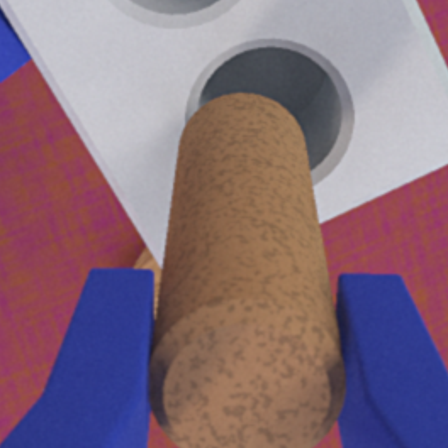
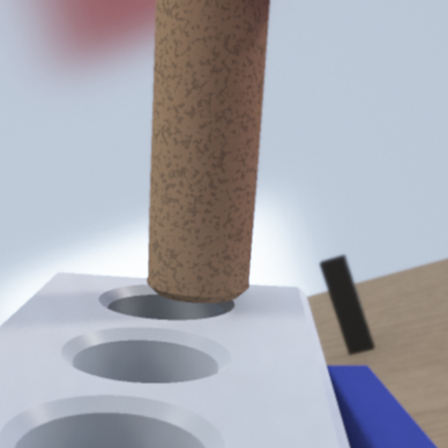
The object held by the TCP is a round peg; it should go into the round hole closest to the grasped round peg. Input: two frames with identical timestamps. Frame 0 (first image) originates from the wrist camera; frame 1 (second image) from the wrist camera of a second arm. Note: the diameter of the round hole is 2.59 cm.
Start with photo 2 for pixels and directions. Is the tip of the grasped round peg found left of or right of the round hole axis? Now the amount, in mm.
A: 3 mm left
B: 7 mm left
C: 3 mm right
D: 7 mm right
D
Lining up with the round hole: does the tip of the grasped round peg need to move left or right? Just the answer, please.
Left
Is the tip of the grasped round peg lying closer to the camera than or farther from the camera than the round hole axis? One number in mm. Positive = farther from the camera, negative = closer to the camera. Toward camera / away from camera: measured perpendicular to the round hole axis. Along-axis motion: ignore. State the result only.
2
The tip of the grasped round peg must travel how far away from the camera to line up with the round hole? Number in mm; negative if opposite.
-2
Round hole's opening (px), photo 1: (269, 120)
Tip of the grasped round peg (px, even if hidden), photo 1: (242, 150)
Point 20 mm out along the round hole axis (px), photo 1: (273, 161)
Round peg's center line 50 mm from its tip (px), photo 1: (244, 276)
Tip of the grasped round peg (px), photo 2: (197, 291)
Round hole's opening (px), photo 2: (166, 300)
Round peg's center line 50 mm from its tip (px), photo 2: (209, 53)
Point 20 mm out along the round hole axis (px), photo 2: (170, 210)
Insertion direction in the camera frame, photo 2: [-0.02, 0.96, 0.28]
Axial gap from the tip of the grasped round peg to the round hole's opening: 2 mm
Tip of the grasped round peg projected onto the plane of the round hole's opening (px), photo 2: (196, 300)
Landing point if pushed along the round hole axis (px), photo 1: (241, 146)
